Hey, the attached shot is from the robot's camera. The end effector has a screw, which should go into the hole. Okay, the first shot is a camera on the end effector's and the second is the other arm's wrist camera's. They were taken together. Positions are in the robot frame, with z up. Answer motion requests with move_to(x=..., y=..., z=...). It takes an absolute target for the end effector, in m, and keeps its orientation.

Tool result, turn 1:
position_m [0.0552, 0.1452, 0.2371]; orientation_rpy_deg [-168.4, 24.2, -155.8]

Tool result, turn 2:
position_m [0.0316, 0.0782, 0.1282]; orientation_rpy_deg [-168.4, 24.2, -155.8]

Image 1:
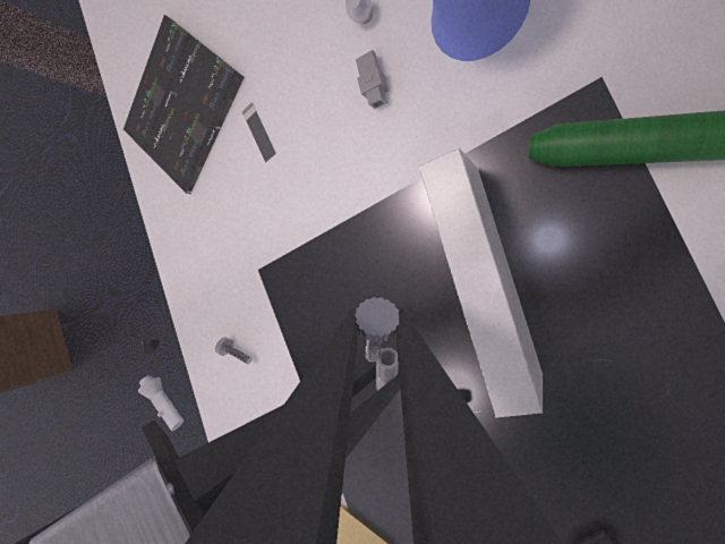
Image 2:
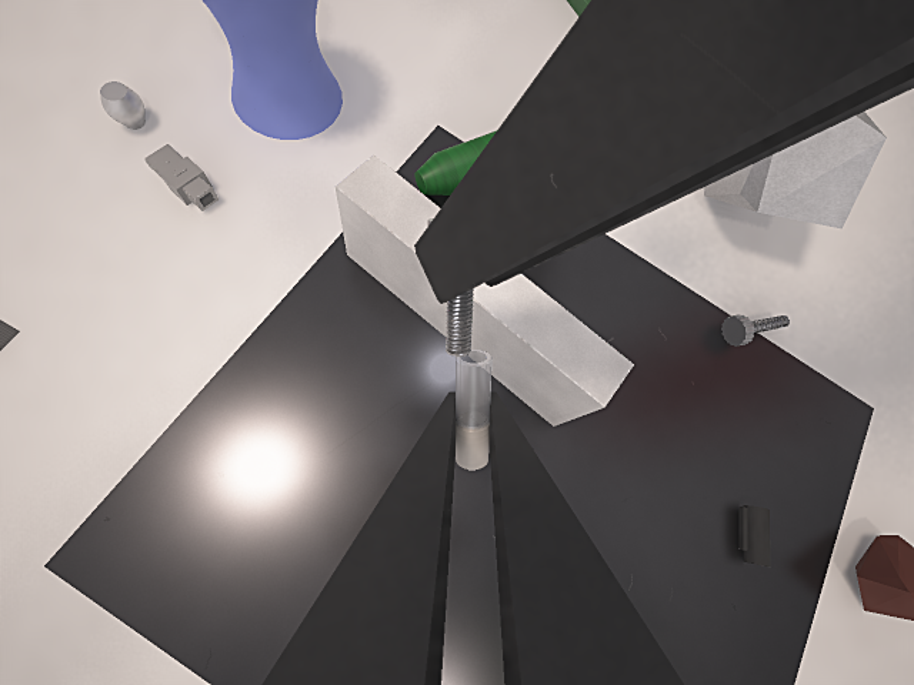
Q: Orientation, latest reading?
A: [-168.4, 24.2, -155.8]

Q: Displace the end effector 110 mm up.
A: move_to(x=0.0316, y=0.0782, z=0.2382)

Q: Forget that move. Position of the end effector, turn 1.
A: [0.0552, 0.1452, 0.2371]
